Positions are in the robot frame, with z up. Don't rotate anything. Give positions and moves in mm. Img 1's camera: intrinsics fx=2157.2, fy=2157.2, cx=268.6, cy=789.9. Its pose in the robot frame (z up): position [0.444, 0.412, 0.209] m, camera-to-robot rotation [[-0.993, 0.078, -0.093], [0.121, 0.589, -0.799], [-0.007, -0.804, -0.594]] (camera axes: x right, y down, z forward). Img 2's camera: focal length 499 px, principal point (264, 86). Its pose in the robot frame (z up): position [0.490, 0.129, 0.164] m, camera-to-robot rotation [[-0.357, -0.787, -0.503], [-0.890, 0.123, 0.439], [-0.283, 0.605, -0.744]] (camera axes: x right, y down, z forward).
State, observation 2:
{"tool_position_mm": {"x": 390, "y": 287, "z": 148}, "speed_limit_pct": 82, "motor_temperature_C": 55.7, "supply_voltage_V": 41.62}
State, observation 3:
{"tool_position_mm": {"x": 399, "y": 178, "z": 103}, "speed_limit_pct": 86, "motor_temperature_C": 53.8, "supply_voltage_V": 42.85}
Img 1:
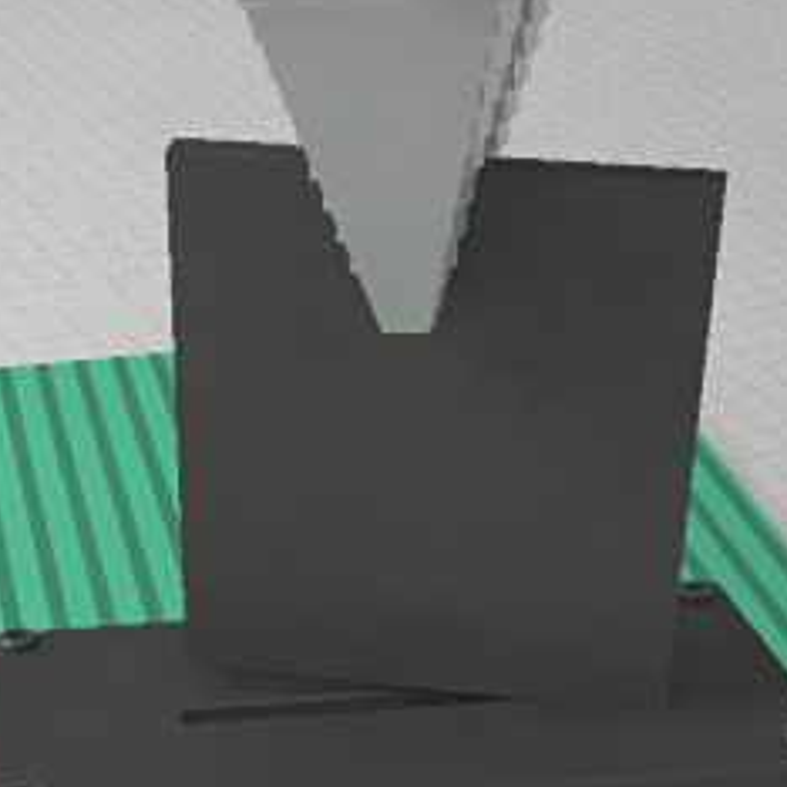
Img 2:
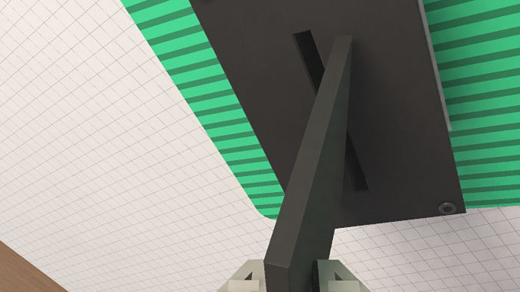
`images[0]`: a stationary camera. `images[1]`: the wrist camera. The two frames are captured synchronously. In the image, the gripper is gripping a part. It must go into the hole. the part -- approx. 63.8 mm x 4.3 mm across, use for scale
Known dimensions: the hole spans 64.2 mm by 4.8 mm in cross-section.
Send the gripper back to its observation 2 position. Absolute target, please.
{"x": 390, "y": 287, "z": 148}

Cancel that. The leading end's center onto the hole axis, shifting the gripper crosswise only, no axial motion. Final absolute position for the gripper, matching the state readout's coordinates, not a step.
{"x": 399, "y": 180, "z": 103}
